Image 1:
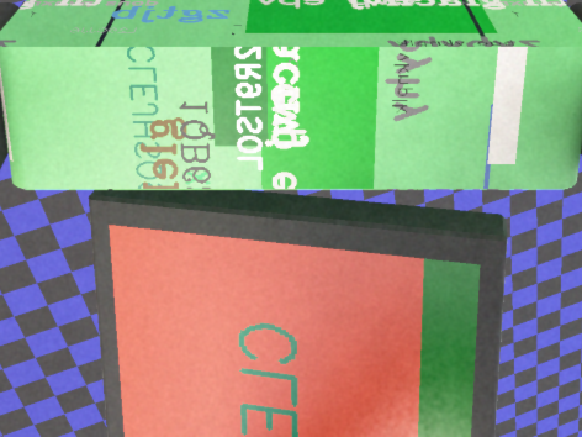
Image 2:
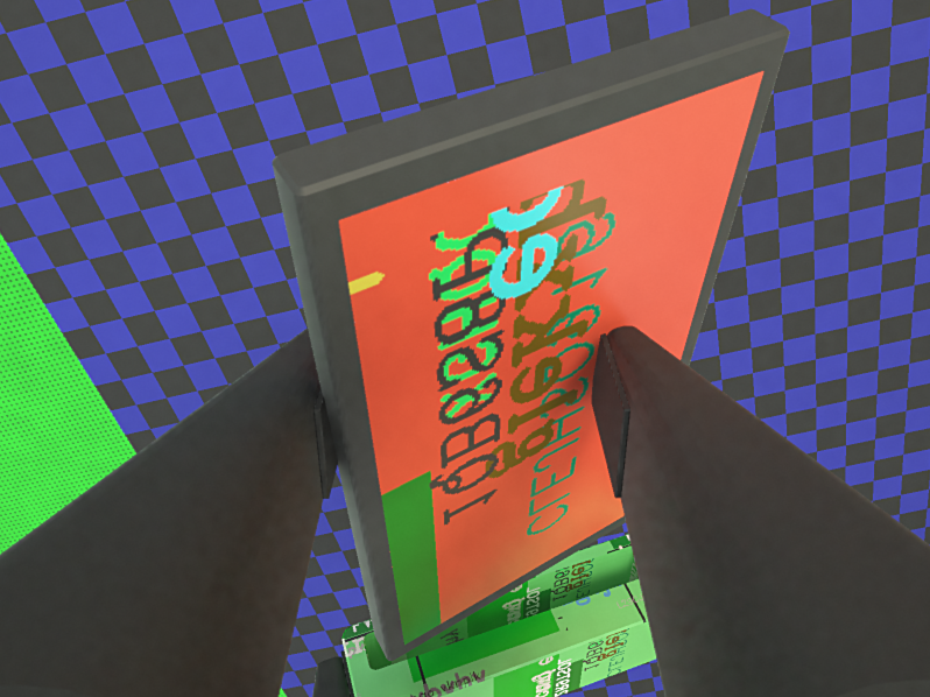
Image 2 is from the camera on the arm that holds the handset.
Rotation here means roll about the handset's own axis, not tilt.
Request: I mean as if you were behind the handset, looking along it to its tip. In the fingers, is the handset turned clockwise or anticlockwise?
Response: Anticlockwise

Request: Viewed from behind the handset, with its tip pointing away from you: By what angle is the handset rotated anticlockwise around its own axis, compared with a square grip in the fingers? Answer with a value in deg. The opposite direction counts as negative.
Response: 31

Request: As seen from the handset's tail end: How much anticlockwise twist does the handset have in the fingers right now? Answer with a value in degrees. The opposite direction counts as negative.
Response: 31

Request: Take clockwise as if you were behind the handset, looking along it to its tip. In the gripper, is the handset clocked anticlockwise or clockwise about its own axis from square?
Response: Anticlockwise
